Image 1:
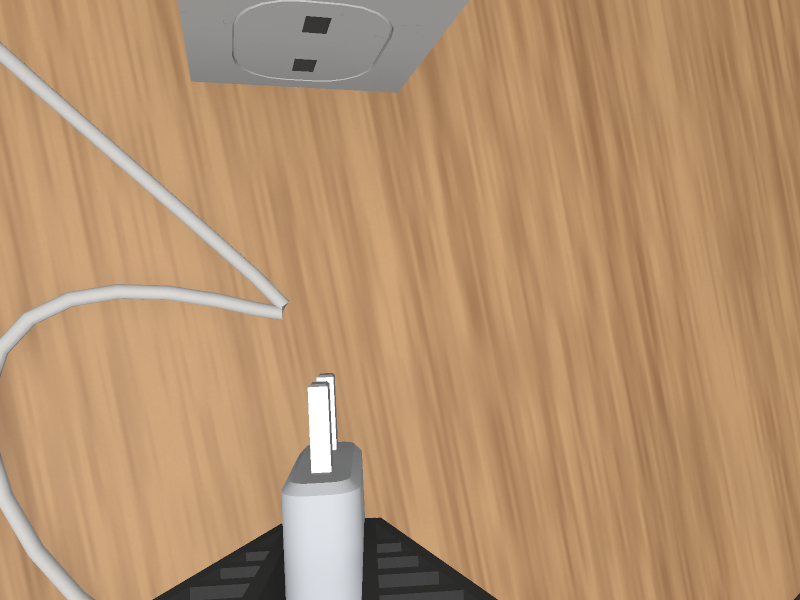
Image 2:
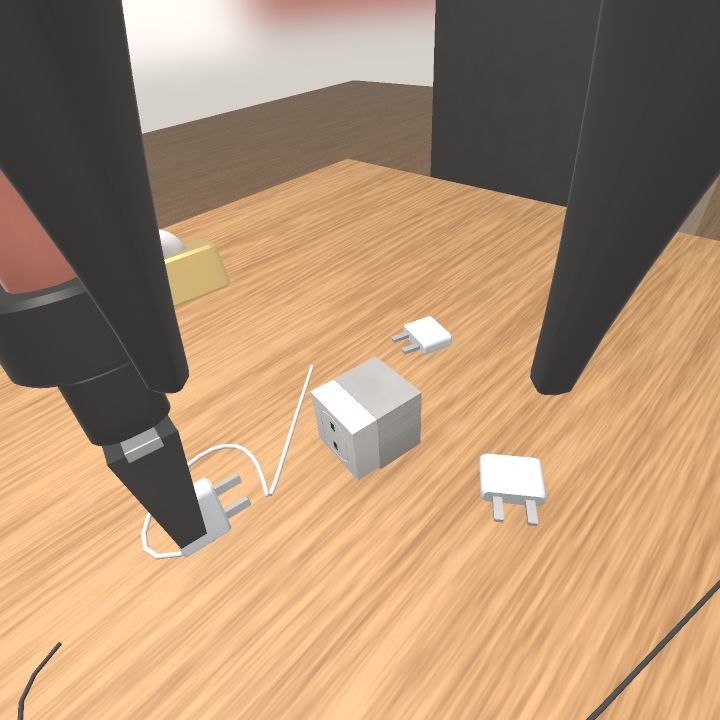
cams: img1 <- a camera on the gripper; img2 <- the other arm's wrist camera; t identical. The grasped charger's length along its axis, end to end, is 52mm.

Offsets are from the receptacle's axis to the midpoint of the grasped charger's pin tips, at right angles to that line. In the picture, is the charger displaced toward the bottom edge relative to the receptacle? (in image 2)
No

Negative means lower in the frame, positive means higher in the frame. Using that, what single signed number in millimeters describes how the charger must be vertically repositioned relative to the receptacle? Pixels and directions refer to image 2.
-0.6 mm

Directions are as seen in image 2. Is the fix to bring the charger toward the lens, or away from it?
Away from the lens, 1.1 mm.

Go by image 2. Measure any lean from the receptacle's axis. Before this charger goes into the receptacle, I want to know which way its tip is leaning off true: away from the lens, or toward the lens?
Away from the lens
